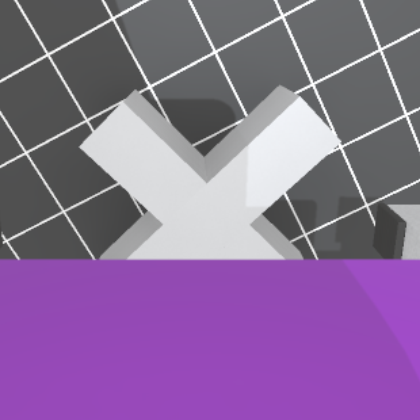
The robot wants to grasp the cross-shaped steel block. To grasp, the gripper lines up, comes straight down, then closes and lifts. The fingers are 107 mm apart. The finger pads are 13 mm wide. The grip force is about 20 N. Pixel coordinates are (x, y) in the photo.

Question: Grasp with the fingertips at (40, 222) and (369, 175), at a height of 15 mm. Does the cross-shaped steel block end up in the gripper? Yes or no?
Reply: Yes
